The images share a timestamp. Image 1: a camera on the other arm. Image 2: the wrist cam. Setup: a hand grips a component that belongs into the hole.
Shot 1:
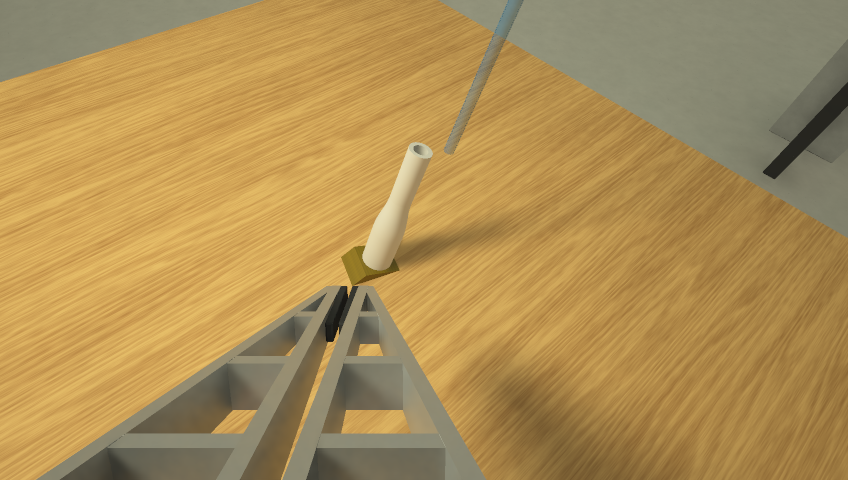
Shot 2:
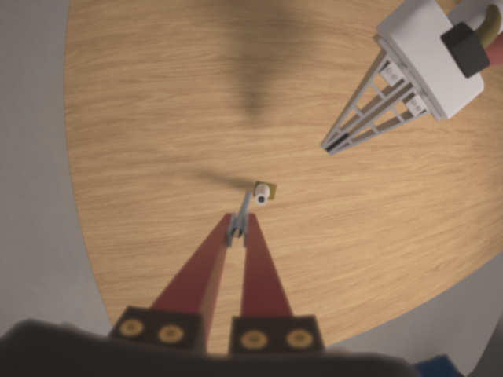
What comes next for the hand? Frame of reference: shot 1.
Tilt the component's rear end 2° away from the camera, pivoting on its tip. Shift the component 11.9 mm left and 6.3 mm toward the camera. Then push it straight in.
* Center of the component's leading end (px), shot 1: (448, 151)
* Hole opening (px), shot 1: (420, 150)
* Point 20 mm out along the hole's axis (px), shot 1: (436, 112)
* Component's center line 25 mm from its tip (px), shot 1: (469, 105)
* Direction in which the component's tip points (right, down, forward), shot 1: [-0.29, 0.64, 0.72]
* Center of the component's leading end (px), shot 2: (248, 194)
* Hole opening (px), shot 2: (261, 199)
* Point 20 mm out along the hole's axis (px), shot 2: (260, 202)
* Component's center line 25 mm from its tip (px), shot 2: (247, 197)
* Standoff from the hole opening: 1.5 mm
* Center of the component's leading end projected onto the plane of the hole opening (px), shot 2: (248, 193)
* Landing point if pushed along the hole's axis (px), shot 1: (447, 153)
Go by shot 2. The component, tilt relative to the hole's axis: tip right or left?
Left
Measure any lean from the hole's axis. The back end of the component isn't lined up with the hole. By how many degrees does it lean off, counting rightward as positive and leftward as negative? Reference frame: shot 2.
+2°
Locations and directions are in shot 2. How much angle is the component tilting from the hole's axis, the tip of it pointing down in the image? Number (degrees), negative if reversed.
1
